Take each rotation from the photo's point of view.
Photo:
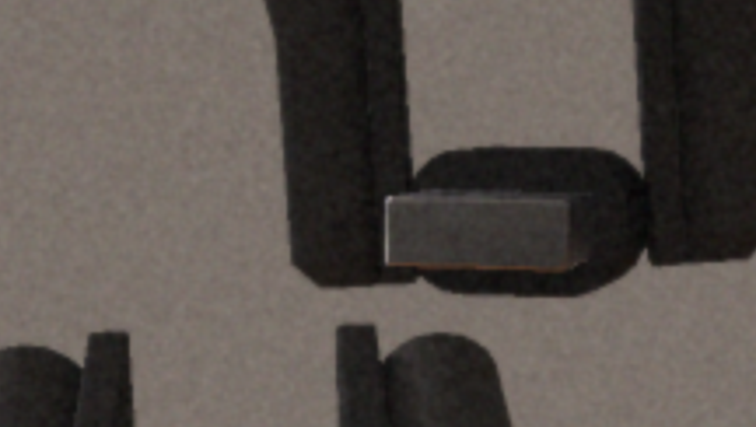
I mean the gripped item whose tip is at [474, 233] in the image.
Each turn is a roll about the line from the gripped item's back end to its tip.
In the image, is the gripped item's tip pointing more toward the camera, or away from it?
Toward

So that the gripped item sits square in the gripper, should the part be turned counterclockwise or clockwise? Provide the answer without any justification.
Counterclockwise
